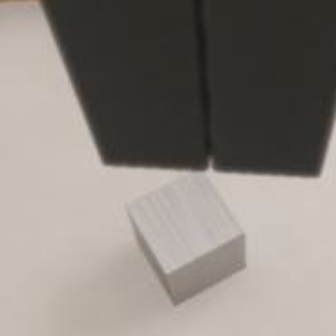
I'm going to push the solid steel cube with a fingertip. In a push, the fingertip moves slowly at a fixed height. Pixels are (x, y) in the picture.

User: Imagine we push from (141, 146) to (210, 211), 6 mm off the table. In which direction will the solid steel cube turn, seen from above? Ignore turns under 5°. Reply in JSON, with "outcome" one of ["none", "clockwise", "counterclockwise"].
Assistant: {"outcome": "clockwise"}
